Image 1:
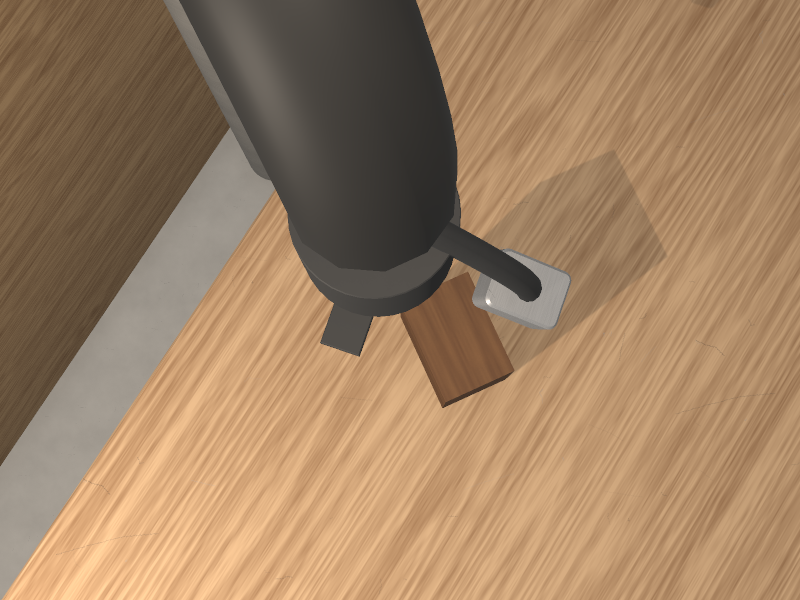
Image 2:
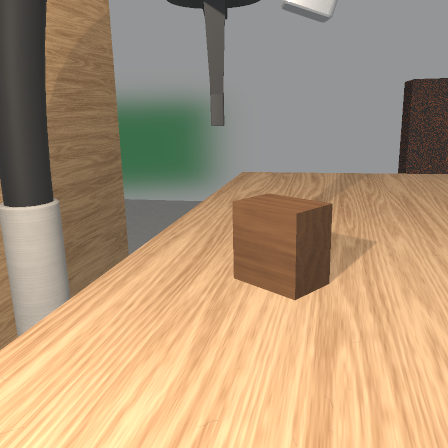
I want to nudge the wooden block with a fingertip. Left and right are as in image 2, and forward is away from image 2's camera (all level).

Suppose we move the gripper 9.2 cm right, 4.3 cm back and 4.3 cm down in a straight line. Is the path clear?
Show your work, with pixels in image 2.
Path of the gripper's tip: (217, 125) to (330, 178)
Height above the table: 14.4 cm to 10.1 cm
Nothing is in the way.
Answer: Yes.
